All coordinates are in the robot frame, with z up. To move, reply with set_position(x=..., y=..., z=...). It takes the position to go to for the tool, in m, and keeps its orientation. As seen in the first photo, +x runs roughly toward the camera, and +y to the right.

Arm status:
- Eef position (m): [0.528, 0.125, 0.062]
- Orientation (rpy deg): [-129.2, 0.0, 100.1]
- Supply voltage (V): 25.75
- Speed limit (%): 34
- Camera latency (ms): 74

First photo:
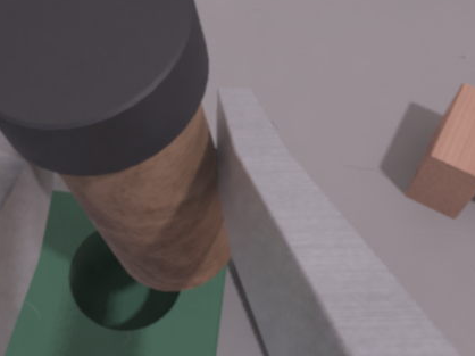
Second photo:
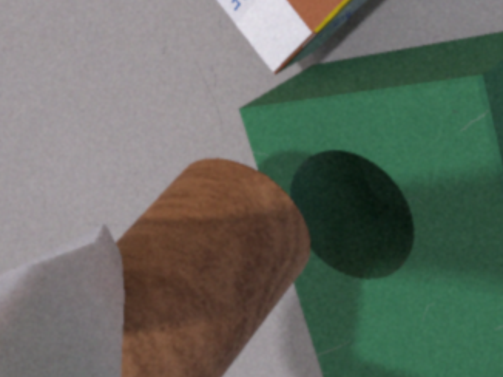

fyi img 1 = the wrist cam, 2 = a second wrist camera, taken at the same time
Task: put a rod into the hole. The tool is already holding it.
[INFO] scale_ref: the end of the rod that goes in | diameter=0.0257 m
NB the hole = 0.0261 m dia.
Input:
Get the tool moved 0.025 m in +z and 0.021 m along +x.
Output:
set_position(x=0.549, y=0.125, z=0.087)
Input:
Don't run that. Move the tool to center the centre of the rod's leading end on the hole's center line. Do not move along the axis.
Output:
set_position(x=0.531, y=0.114, z=0.062)
